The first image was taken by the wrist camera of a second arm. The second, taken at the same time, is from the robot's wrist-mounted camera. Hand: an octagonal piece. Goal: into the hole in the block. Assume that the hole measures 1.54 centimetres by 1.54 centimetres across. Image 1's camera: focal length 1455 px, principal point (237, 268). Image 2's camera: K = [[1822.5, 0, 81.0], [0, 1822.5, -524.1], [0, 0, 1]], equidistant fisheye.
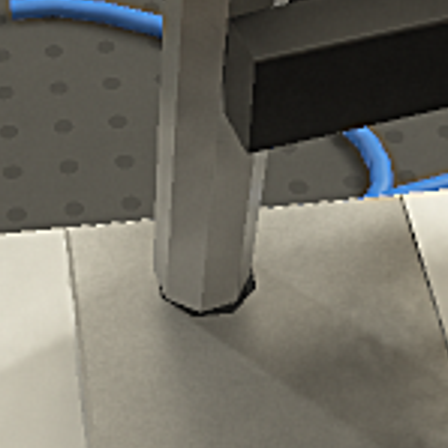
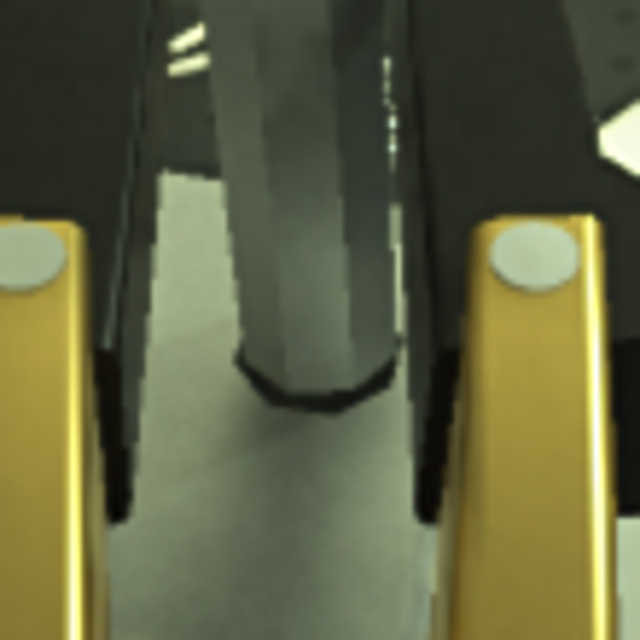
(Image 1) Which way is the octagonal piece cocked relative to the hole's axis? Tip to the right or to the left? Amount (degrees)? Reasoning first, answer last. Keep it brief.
Tip at (201, 275)
50 mm back along its center line: (220, 68)
If it were straight, that would be at (210, 50)
The difference has a component of 10.3 px to the right
At about 7.48 px/mm, that's 10.3 / 7.48 = 1.4 mm
Its rear end leans asin(1.4 / 50) = 2° that way, so its tip points to the left
Answer: left, 2 degrees

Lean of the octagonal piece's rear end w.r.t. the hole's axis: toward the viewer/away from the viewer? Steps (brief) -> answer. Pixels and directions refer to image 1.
If it were straight, the octagonal piece would be seen about 38° from end-on
It's seen about 34° from end-on
Its rear end leans 38 - 34 = 4° toward the viewer, so its tip points away from the viewer
Answer: toward
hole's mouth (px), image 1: (206, 277)
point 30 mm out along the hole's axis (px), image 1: (211, 152)
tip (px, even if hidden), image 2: (321, 341)
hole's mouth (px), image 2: (318, 350)
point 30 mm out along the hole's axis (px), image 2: (326, 133)
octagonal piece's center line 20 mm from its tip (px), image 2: (310, 201)
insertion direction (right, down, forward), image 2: [0.06, 0.92, 0.39]
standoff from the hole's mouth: 0.6 mm
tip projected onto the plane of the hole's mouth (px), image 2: (320, 344)
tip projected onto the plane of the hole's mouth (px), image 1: (201, 277)

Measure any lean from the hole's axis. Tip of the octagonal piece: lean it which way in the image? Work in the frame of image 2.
Left
